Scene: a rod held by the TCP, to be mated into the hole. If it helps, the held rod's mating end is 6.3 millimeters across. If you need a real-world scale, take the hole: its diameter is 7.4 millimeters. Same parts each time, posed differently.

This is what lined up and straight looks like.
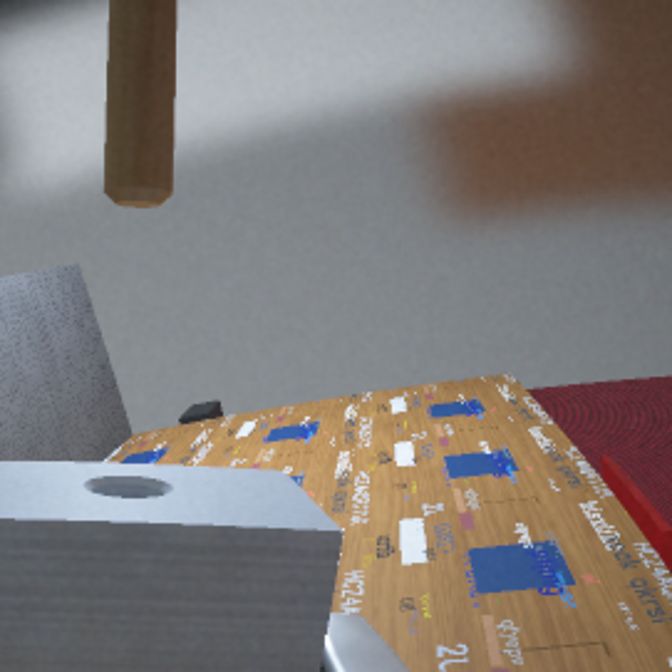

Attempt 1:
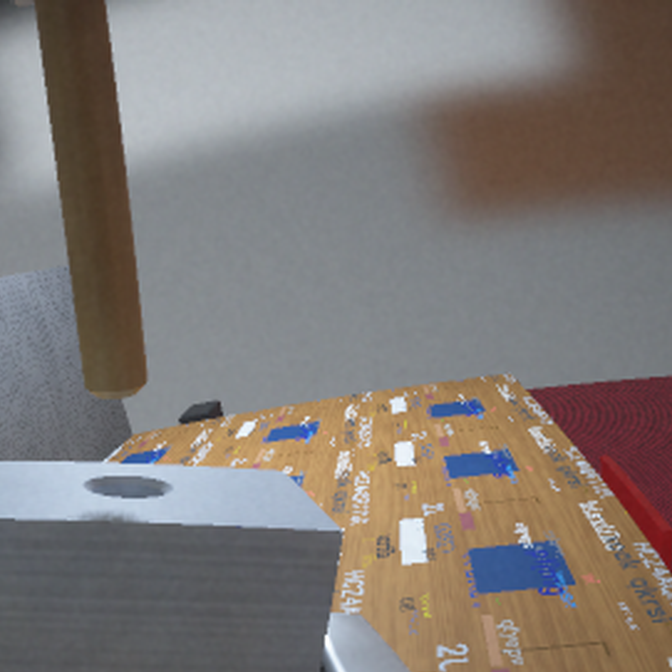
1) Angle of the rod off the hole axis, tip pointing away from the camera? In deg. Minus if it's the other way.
10

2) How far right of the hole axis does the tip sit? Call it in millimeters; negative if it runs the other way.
-1.4

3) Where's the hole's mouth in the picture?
(128, 486)

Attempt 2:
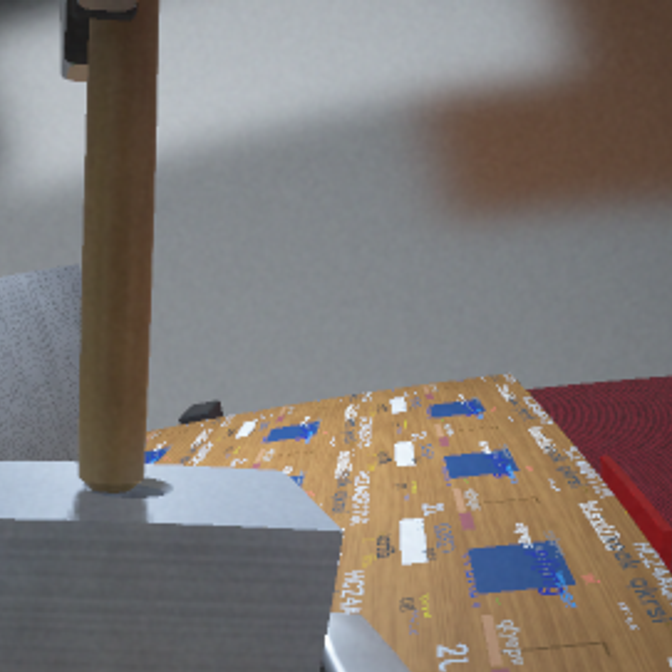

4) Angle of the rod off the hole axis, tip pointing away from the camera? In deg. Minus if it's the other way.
0

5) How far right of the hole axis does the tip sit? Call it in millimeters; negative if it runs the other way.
-1.7

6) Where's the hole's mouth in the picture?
(128, 486)

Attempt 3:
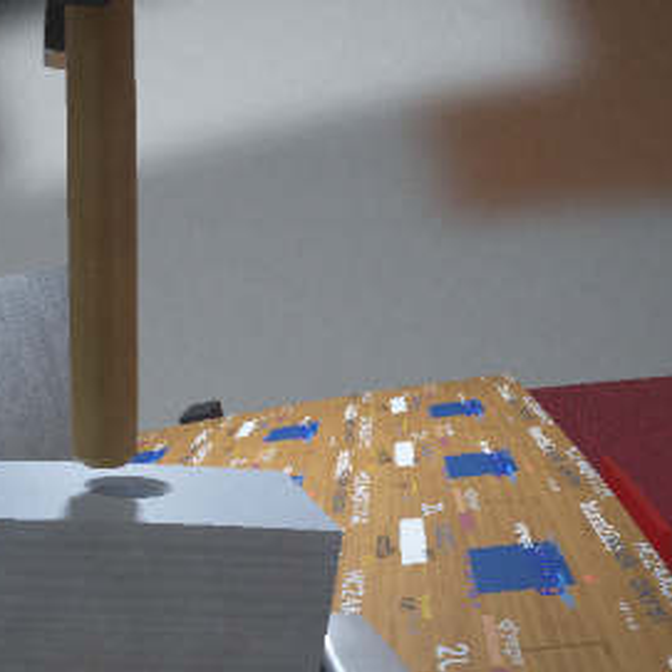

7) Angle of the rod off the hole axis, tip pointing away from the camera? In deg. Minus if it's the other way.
0

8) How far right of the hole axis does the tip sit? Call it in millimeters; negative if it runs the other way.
-2.3

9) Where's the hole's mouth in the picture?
(128, 486)

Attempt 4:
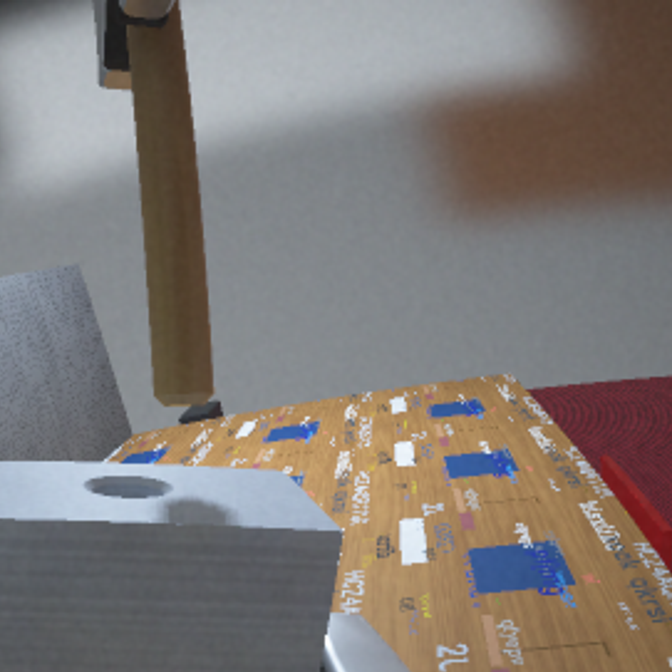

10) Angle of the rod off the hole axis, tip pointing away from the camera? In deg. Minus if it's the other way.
-9

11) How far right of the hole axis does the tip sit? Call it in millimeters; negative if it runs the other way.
5.2

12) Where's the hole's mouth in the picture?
(128, 486)

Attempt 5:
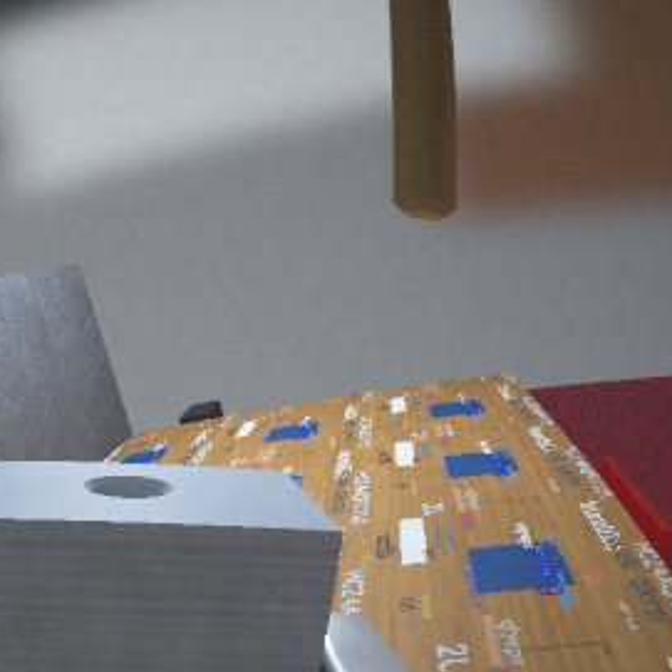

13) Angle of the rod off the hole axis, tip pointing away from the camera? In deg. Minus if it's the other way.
-2

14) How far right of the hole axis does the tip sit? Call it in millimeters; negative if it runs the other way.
26.6

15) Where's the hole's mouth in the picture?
(128, 486)

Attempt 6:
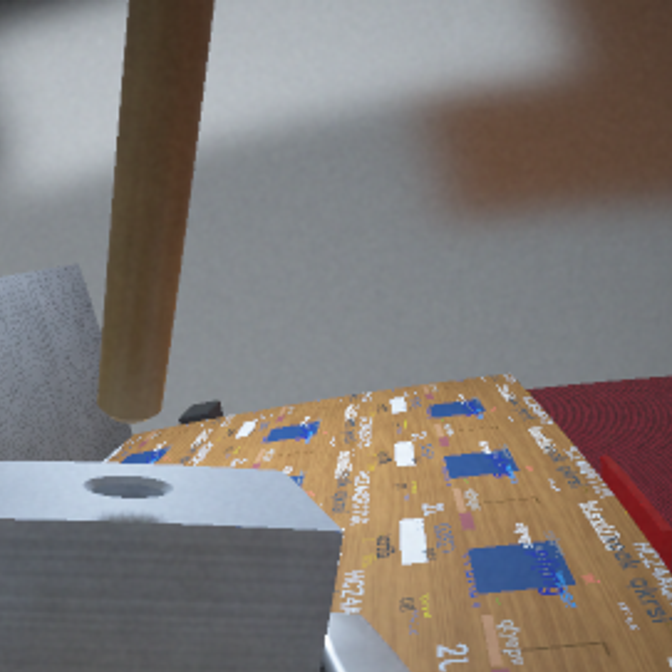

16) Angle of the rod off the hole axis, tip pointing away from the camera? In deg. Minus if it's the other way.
24

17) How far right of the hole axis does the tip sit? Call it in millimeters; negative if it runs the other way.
-0.2

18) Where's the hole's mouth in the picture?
(128, 486)

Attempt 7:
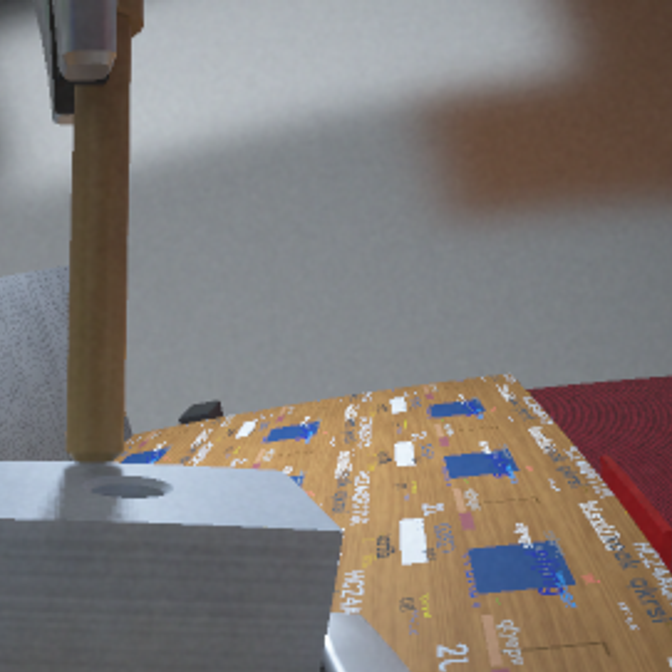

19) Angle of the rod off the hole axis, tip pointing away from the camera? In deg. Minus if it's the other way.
-8

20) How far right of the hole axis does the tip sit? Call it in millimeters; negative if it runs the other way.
-3.5

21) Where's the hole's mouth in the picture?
(128, 486)
